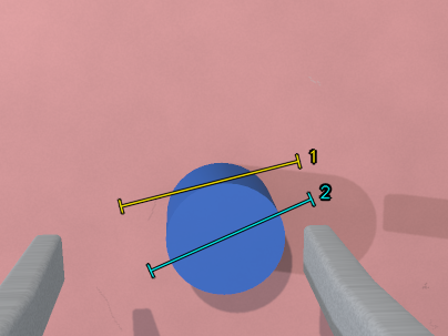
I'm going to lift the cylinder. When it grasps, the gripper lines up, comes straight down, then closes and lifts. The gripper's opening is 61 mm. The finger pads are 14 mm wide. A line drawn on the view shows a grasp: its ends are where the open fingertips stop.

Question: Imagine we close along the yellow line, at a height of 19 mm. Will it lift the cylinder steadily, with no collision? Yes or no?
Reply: No
